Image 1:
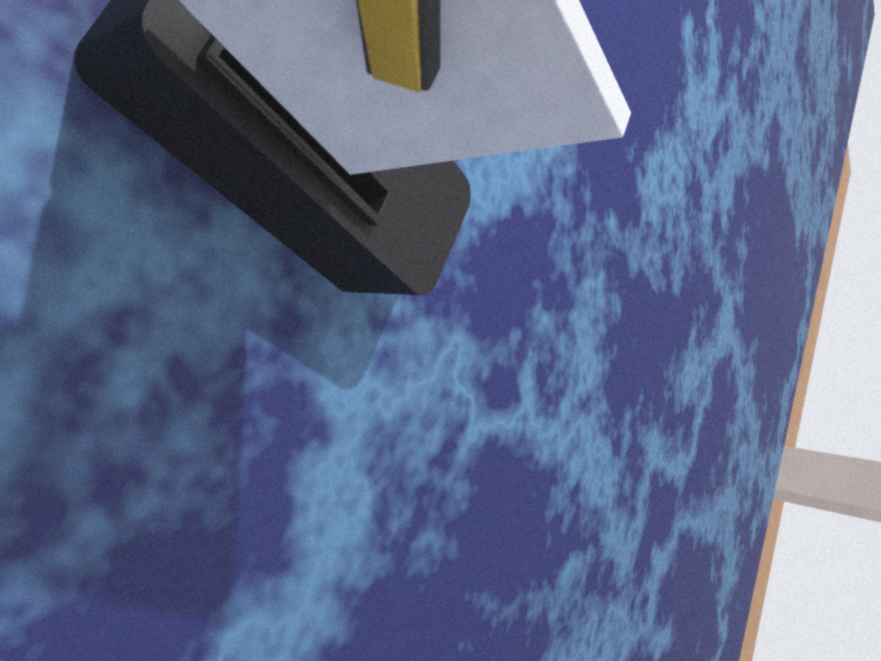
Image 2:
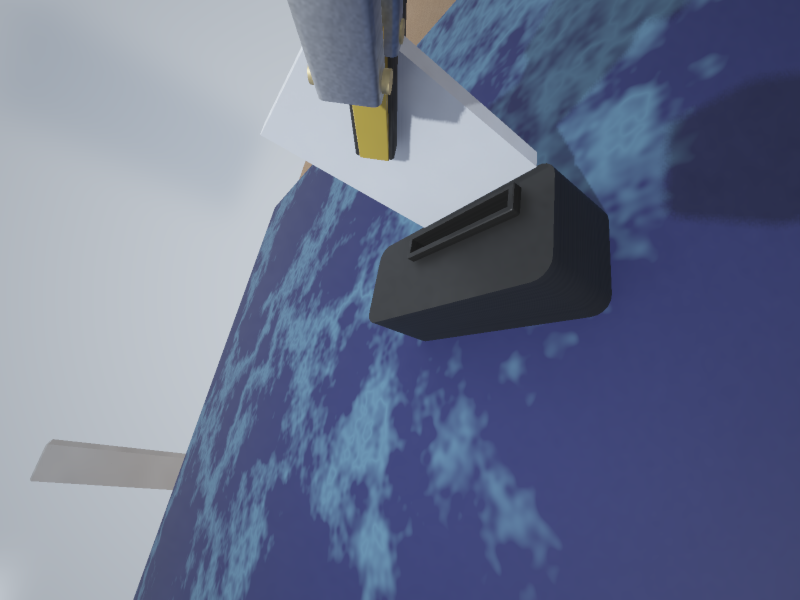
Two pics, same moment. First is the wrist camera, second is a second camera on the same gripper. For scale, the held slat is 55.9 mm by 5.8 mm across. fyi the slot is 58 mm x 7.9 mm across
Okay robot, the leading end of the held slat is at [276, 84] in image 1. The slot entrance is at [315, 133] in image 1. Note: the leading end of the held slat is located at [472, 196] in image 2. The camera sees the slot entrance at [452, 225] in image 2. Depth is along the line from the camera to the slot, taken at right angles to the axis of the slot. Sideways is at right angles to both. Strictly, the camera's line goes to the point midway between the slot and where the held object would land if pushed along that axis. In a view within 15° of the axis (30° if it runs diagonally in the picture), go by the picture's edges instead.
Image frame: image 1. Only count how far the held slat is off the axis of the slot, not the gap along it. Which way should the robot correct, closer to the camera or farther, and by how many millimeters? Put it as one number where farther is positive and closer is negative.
+12.4 mm
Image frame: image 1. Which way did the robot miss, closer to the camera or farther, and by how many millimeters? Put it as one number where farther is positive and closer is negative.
-12.4 mm
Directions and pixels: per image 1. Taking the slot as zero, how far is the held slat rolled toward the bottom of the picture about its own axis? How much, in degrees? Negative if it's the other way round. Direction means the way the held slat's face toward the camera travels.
0
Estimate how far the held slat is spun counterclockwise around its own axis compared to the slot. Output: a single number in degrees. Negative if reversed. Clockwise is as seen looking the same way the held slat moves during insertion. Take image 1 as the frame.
0
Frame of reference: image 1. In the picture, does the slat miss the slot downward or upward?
It misses upward in the picture.
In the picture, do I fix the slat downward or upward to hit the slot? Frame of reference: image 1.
Fix it downward in the picture.
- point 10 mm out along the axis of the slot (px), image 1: [341, 127]
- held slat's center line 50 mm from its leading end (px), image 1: [444, 33]
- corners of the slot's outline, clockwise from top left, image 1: [235, 30], [388, 192], [378, 214], [219, 56]
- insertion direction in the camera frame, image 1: [-0.76, -0.07, 0.64]
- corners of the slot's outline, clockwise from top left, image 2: [412, 239], [508, 188], [506, 206], [409, 253]
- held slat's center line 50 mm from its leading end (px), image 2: [362, 121]
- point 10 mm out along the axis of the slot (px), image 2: [434, 215]
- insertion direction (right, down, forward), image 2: [0.80, 0.34, 0.49]
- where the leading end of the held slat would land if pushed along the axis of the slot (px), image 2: [484, 204]
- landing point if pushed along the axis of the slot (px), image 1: [259, 89]
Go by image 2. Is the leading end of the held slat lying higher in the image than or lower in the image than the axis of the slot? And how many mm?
higher, 13.9 mm
